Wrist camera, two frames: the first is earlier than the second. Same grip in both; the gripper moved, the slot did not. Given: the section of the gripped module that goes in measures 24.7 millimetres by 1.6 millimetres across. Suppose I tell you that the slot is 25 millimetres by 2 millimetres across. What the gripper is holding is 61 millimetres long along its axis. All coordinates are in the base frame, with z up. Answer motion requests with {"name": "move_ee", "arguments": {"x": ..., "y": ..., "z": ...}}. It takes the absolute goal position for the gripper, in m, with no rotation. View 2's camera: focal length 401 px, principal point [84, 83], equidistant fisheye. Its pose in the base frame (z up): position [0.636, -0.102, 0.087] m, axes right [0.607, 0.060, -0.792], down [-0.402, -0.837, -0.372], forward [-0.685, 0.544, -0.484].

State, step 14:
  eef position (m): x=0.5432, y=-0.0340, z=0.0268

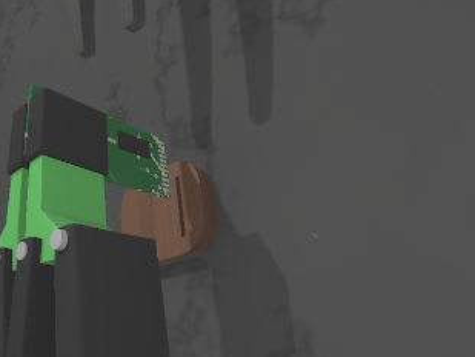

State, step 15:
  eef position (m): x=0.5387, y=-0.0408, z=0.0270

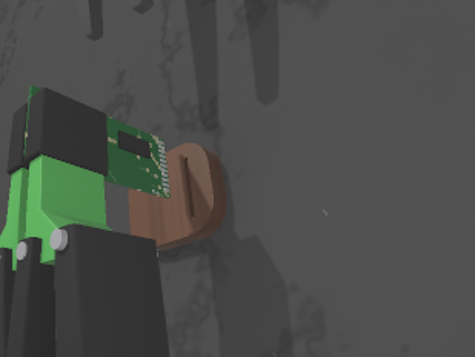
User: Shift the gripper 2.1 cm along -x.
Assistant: {"name": "move_ee", "arguments": {"x": 0.5177, "y": -0.0408, "z": 0.0270}}
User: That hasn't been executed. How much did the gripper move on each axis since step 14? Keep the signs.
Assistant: x=-0.0045, y=-0.0068, z=0.0002
